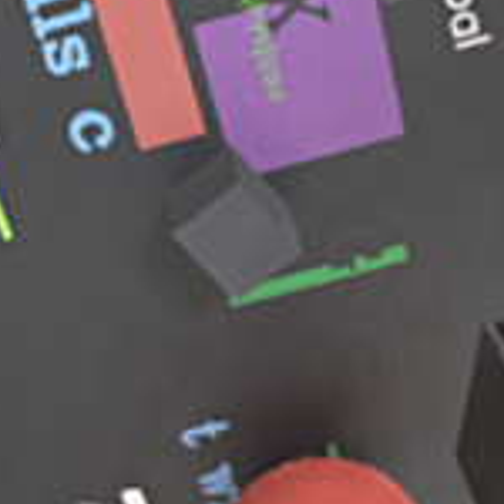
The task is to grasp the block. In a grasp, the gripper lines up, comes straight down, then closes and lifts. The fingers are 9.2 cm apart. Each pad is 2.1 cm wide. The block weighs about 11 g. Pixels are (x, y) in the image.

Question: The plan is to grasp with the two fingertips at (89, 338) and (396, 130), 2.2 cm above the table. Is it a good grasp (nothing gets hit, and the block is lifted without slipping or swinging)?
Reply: Yes
